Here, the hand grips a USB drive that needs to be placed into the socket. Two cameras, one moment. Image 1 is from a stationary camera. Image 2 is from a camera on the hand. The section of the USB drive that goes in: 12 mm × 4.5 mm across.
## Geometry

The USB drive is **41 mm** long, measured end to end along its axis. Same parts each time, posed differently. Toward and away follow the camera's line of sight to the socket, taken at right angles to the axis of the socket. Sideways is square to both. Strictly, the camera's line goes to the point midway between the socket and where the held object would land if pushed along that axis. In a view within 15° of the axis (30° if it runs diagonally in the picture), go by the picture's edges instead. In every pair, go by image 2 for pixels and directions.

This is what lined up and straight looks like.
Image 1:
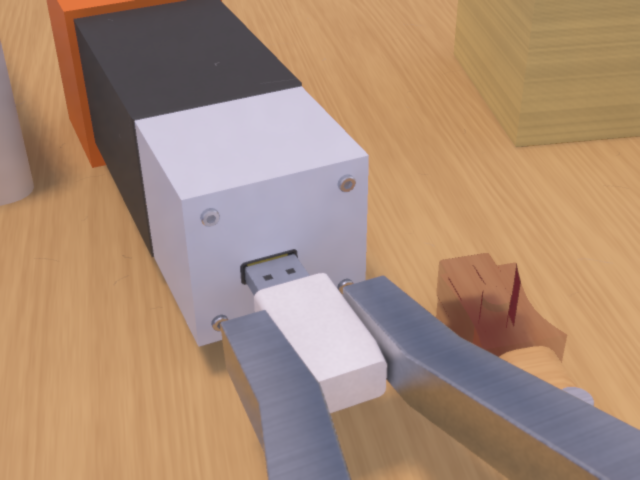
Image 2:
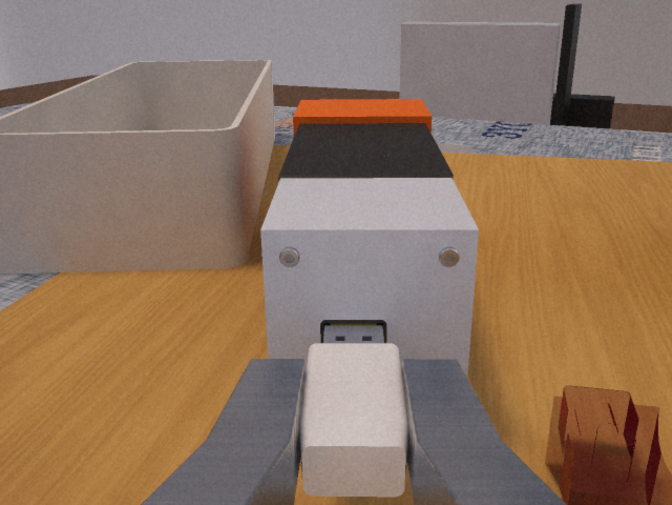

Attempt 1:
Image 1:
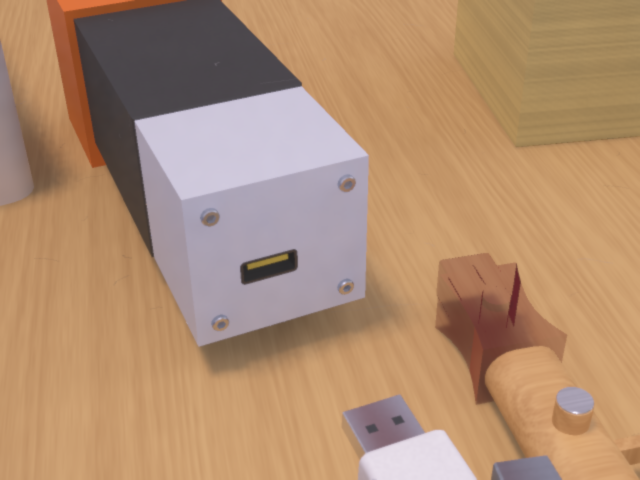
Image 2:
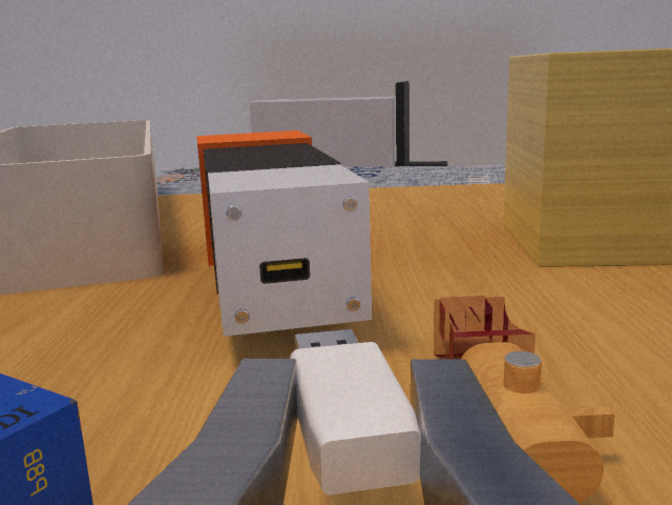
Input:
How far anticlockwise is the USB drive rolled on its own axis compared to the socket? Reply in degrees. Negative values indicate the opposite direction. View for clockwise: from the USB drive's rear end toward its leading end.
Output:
-0.8

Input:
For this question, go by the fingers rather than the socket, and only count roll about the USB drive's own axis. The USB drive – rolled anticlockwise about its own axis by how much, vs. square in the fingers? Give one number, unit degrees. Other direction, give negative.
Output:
0.1

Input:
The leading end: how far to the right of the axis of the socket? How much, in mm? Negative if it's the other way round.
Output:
1.1

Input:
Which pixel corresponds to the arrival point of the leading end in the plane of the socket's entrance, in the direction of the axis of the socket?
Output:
(291, 275)

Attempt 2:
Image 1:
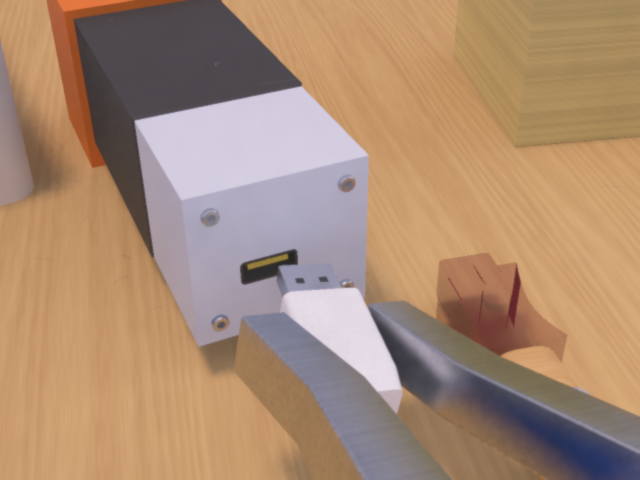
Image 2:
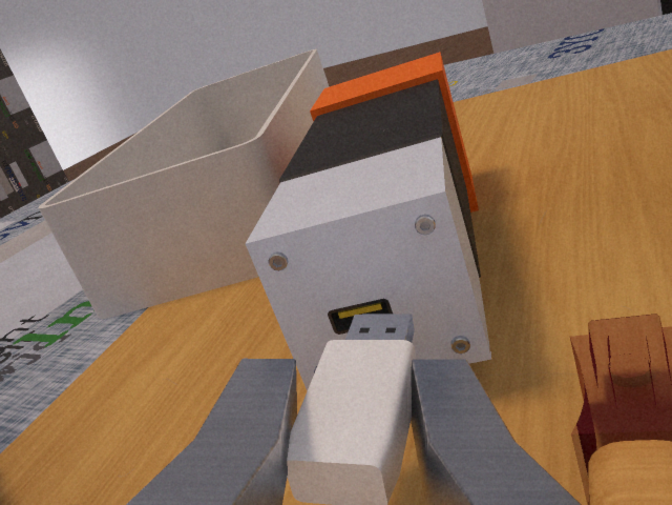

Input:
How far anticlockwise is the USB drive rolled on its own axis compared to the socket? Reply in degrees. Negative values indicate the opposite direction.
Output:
-8.7

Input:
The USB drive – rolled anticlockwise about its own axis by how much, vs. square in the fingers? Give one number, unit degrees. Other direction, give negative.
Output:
9.9

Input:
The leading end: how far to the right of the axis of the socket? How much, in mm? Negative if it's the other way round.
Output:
5.0

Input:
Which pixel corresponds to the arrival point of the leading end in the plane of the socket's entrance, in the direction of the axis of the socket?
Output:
(385, 307)

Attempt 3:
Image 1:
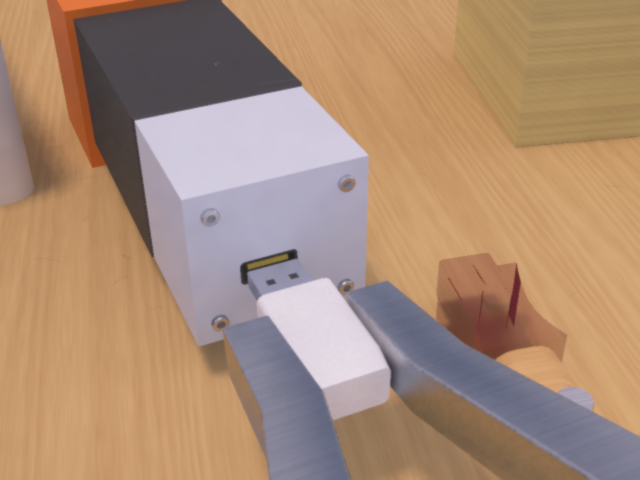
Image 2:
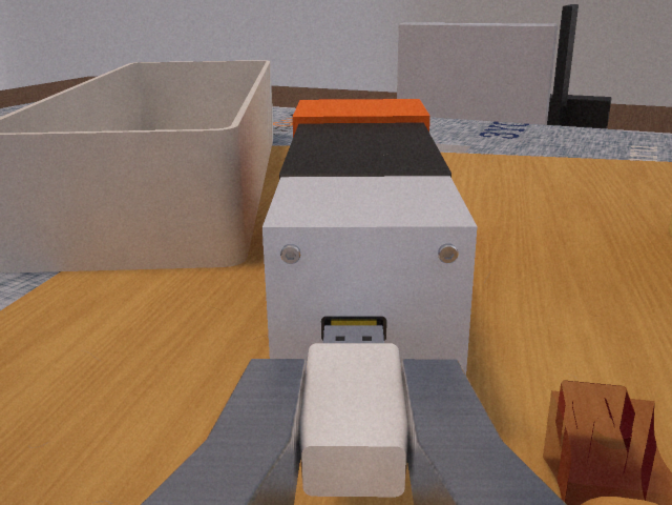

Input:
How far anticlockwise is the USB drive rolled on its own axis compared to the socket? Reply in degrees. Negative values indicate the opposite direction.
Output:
0.0

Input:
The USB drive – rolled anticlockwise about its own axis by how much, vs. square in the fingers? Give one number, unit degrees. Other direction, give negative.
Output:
0.0

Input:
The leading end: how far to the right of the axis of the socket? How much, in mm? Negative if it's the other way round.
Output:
-0.1

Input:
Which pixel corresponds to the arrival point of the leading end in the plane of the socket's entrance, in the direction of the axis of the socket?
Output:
(353, 328)
